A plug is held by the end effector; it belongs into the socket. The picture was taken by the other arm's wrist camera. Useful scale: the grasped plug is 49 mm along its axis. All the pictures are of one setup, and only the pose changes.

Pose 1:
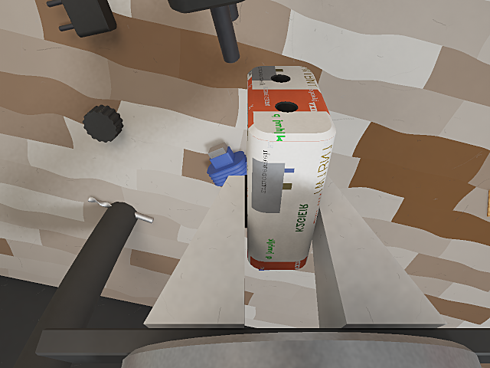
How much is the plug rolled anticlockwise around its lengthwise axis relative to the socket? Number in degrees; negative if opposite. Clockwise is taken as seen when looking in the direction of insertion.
0
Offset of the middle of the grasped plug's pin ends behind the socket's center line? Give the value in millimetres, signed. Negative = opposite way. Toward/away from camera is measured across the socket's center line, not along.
3.9
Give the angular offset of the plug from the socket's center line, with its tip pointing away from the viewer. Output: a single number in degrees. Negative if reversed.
17
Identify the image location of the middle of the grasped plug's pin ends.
[232, 37]
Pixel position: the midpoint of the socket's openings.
[283, 91]
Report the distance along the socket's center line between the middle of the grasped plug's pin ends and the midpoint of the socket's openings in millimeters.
13.8 mm

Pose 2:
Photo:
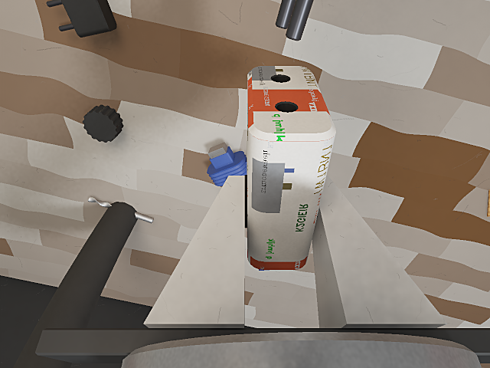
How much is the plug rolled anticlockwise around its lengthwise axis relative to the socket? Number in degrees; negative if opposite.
3
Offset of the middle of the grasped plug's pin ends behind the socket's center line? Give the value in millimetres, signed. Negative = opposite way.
10.9
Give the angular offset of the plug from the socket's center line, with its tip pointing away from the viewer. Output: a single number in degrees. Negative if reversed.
-9
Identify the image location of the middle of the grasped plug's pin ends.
[286, 32]
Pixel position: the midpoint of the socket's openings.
[283, 91]
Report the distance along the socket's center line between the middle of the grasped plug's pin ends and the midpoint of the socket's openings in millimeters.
13.3 mm
